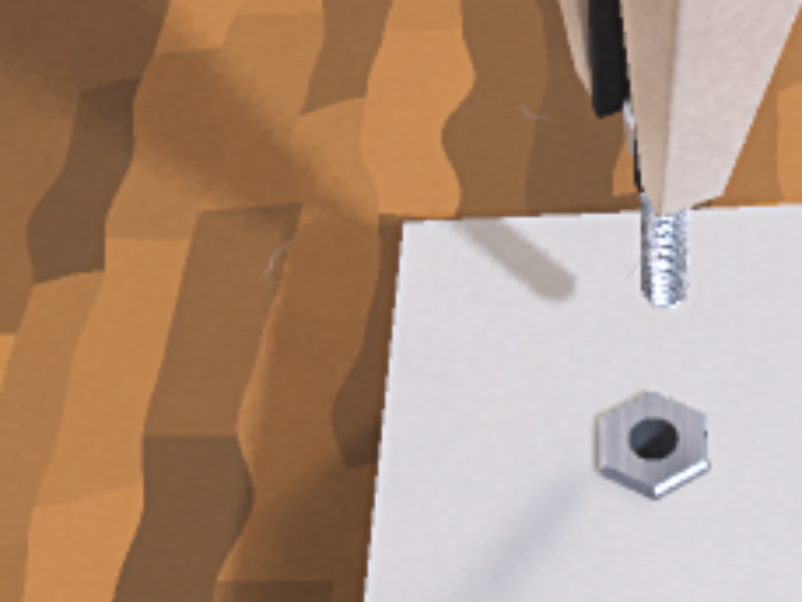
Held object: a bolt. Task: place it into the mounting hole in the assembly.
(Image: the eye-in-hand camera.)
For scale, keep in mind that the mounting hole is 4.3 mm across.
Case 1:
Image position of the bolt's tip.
[664, 289]

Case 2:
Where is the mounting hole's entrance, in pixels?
[653, 438]

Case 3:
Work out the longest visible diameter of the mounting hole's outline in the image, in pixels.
51 px

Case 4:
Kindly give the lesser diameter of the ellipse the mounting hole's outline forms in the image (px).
43 px

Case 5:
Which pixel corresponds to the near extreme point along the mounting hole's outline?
[654, 460]

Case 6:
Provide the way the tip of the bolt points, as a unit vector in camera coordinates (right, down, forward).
[0.00, 0.63, 0.77]

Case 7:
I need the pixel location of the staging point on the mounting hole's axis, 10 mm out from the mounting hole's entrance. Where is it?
[648, 369]

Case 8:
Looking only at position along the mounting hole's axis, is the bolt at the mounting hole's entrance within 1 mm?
No

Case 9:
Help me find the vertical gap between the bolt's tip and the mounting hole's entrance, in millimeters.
12 mm

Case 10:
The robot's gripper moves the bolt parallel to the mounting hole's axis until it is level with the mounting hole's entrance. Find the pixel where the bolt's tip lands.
[669, 377]

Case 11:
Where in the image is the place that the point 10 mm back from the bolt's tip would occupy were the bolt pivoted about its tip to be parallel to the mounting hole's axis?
[660, 210]

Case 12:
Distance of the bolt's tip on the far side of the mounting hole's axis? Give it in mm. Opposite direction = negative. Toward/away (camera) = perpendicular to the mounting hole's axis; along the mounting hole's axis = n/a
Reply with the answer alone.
6

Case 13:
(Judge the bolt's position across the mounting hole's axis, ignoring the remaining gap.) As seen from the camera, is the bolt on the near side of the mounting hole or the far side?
far

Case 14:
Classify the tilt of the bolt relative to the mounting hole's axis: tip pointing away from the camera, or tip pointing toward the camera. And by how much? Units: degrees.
Away, 5.9°

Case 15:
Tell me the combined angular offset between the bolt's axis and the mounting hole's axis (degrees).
6.2°
